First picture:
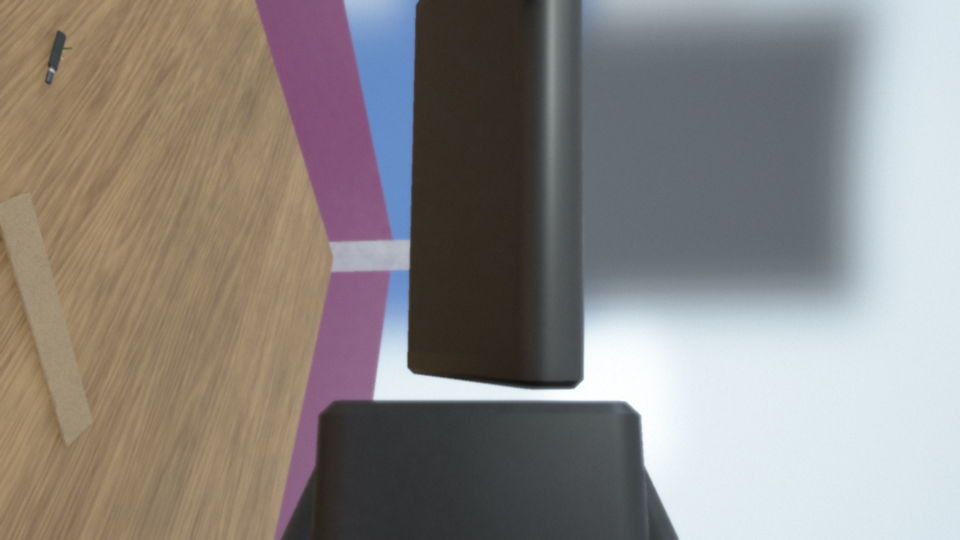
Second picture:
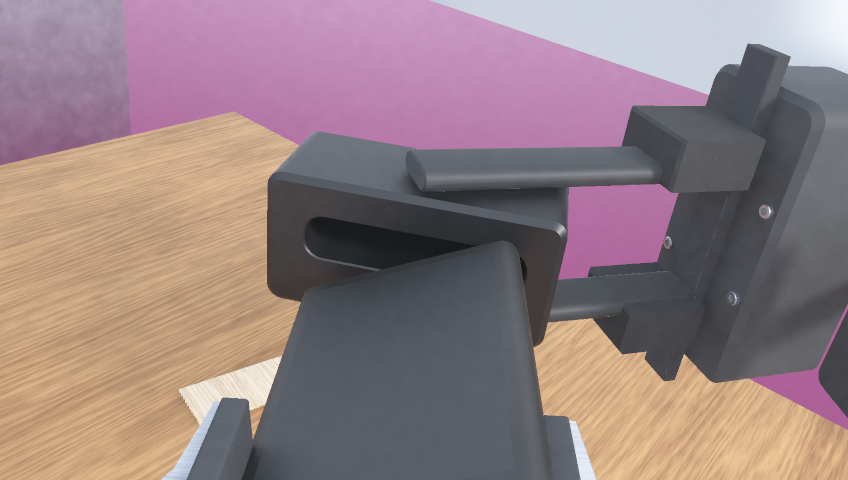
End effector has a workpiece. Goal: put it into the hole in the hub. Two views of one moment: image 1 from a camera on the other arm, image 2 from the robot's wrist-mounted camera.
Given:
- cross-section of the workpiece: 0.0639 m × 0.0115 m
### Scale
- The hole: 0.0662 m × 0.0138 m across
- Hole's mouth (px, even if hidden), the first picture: [498, 414]
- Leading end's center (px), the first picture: [478, 380]
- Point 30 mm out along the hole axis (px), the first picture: [497, 262]
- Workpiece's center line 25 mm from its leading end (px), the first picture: [480, 251]
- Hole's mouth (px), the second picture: [412, 256]
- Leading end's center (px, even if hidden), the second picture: [409, 278]
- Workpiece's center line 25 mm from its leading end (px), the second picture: [403, 329]
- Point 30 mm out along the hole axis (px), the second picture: [389, 312]
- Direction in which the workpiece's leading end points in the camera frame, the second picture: [0.04, -0.47, 0.88]
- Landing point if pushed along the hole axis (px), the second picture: [414, 267]
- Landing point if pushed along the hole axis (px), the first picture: [478, 414]
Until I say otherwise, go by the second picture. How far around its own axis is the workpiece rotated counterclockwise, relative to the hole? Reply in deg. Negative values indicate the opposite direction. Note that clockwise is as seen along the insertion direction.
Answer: +23
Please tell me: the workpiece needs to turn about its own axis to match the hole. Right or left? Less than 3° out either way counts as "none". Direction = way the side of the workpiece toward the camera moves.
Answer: Right
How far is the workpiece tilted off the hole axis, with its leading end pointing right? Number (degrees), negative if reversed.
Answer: -8
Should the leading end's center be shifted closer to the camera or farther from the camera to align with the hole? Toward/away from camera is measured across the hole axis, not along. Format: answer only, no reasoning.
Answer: Closer
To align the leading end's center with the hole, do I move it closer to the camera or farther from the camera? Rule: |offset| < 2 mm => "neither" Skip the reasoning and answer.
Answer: Closer
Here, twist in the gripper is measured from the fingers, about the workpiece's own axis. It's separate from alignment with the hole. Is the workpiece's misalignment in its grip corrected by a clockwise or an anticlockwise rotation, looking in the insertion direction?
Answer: Clockwise
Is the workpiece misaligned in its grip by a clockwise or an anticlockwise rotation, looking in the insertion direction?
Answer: Anticlockwise
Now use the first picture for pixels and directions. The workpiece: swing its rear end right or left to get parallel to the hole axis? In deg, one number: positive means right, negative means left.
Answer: -1
